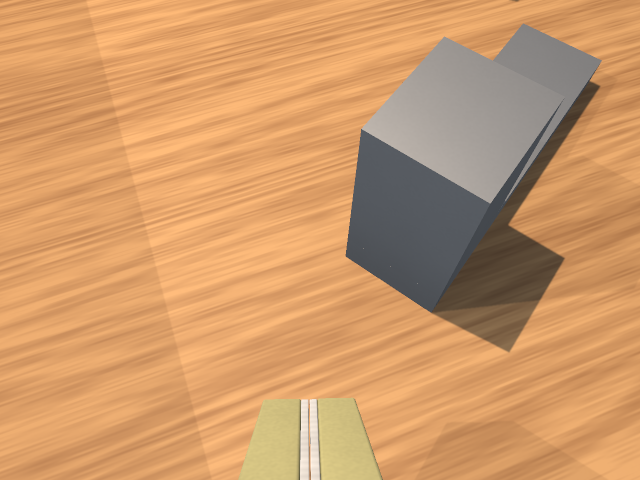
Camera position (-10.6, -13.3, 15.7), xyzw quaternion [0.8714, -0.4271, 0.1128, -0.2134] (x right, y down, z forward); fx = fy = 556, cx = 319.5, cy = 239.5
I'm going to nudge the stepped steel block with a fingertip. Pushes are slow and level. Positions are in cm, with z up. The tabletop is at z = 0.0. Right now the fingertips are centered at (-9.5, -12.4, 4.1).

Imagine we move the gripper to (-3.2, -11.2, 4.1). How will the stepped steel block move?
It slides along with almost no turn.

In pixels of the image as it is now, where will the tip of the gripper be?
(428, 206)
